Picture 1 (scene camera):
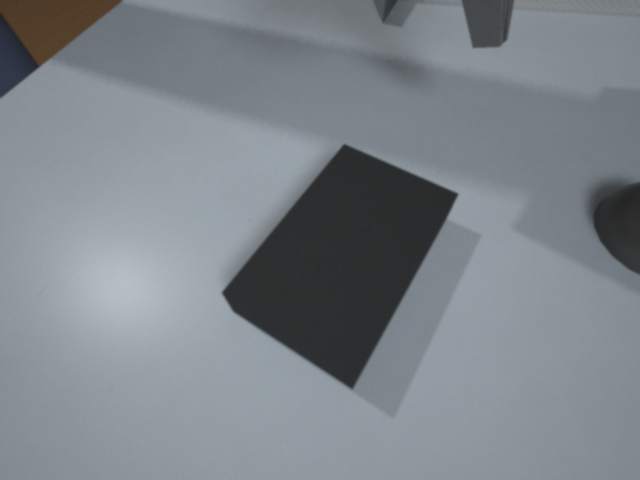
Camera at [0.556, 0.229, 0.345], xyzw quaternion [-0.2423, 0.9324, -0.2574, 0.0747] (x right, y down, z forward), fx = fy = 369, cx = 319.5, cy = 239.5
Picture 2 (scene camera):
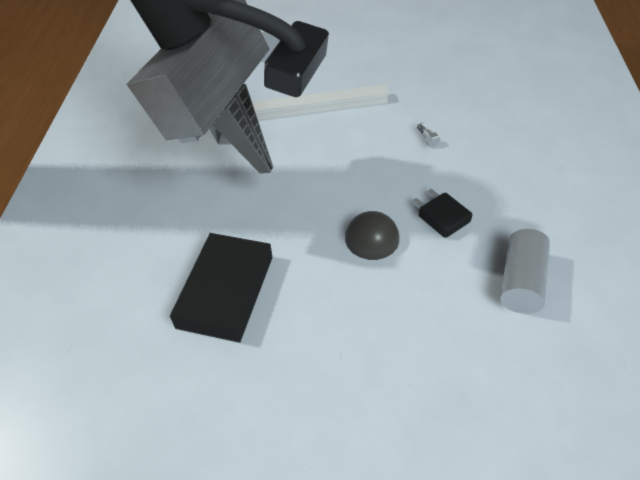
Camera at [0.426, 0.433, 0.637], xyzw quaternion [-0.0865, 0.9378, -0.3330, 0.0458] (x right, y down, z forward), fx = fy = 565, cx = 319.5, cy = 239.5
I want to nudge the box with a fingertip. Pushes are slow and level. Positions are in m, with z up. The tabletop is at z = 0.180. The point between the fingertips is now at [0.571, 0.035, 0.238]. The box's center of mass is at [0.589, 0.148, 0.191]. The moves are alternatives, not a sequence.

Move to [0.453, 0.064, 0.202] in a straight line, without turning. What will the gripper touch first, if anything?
The dome

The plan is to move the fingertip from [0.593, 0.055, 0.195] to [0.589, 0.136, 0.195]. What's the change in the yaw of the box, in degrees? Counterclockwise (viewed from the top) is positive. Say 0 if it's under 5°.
0

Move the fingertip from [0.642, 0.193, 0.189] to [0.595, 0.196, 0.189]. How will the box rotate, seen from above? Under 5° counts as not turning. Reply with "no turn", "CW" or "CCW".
CCW

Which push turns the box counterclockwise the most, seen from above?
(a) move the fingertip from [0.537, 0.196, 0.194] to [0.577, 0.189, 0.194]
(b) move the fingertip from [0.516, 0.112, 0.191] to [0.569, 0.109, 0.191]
(b)

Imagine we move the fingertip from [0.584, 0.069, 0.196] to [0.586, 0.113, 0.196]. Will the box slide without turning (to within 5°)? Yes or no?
Yes

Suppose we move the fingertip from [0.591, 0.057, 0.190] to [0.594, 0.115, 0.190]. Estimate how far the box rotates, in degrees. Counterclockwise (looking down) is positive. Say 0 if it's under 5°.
0

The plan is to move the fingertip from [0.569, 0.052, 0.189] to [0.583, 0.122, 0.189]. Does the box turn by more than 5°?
No.

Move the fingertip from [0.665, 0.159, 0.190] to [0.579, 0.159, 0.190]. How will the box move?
It slides, and turns counterclockwise by about 25° (seen from above).

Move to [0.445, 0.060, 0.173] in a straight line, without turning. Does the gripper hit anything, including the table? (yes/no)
yes

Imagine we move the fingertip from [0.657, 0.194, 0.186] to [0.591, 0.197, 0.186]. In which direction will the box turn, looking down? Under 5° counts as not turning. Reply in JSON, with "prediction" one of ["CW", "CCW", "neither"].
{"prediction": "CCW"}

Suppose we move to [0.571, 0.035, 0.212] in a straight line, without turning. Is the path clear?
Yes

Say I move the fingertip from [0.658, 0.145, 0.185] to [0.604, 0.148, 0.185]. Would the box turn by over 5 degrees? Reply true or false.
false
